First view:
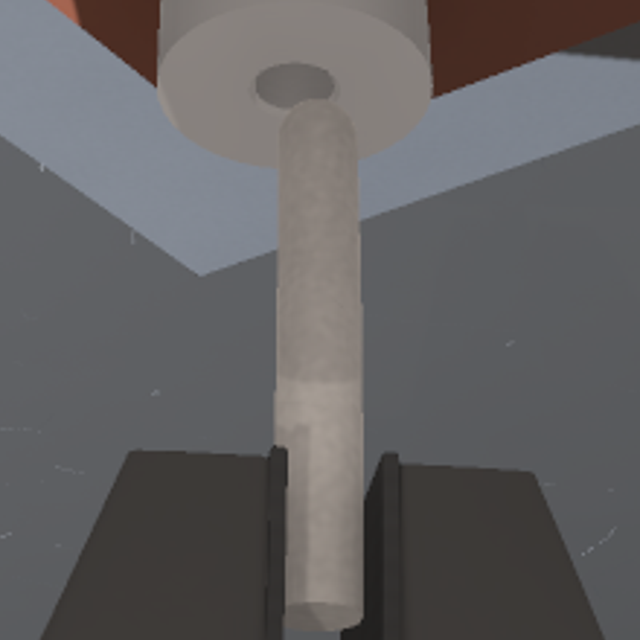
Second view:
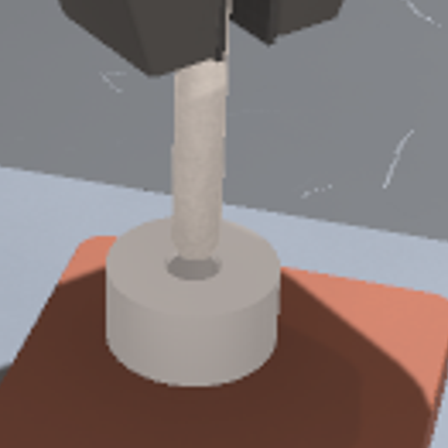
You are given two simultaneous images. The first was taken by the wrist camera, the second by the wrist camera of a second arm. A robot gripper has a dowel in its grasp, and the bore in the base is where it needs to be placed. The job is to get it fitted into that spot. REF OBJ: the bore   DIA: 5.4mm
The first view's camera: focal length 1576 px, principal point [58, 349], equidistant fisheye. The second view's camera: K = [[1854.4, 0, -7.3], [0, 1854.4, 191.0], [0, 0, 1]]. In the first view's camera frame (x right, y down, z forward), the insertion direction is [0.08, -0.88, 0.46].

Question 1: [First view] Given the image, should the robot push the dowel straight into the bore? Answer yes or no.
No. Move the dowel 1.5 mm left and 2.0 mm to the far side. Then push it straight in.
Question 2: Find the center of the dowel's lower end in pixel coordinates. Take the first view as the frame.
[317, 106]
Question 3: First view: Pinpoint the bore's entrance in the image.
[294, 91]
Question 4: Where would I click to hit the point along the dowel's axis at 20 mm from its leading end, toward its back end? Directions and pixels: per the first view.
[319, 376]
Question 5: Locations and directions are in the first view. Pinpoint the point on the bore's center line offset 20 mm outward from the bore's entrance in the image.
[294, 350]
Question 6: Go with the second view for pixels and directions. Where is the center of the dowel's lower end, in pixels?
[195, 256]
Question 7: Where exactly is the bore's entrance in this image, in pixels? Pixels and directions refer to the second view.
[192, 264]
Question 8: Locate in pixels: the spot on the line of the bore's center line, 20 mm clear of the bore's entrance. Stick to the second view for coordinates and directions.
[198, 105]
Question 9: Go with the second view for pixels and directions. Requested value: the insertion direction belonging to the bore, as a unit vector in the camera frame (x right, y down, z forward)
[0.03, 0.84, 0.55]
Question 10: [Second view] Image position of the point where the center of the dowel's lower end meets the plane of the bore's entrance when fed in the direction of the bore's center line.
[194, 277]
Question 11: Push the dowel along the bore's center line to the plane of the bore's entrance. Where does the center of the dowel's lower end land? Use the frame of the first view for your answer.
[316, 73]
